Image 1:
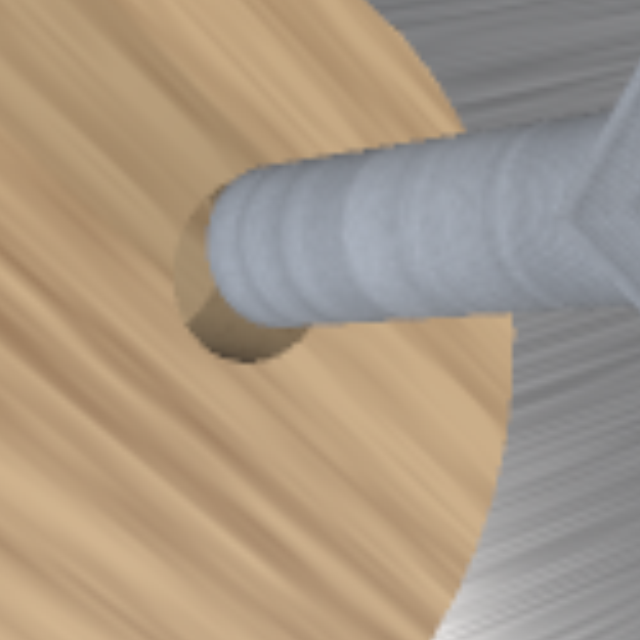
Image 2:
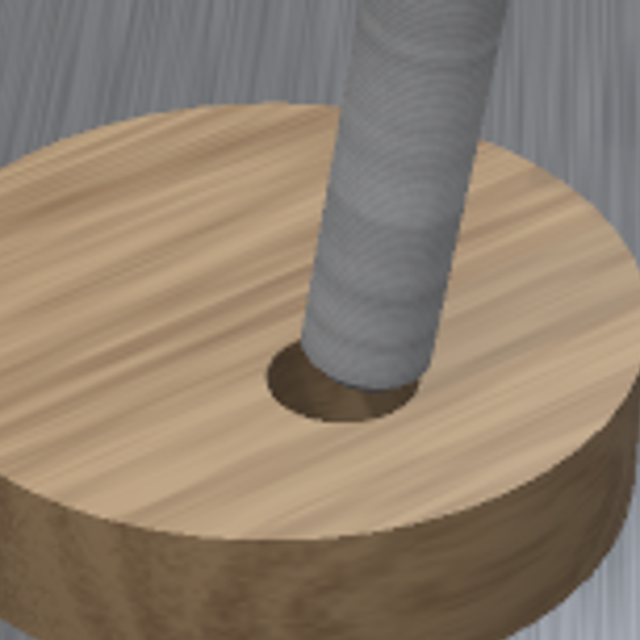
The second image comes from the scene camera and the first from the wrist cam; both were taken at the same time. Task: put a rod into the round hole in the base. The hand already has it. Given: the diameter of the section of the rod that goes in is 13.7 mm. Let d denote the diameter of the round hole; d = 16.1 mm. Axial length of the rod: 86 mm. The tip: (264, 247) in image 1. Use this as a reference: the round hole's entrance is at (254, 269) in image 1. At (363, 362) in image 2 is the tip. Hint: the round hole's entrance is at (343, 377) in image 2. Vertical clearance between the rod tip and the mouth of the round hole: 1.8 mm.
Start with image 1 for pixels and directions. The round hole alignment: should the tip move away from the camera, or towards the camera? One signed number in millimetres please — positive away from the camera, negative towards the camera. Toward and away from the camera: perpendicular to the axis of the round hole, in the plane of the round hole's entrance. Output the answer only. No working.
0.7
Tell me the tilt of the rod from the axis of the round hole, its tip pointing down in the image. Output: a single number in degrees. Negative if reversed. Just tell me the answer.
8
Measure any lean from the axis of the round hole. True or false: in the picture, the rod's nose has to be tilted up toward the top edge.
True
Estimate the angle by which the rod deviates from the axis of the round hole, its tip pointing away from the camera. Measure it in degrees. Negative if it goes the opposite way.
2
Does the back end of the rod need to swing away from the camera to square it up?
Yes
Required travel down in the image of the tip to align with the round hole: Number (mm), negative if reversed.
2.0
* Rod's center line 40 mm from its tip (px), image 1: (576, 212)
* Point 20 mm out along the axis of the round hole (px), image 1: (397, 293)
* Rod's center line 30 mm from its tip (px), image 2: (413, 105)
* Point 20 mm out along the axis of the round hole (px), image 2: (345, 205)
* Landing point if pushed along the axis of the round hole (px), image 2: (363, 377)
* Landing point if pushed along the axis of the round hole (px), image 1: (252, 245)
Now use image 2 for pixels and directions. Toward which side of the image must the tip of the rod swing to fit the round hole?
Right
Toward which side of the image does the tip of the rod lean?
Left
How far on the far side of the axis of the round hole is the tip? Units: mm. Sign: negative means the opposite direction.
-0.1
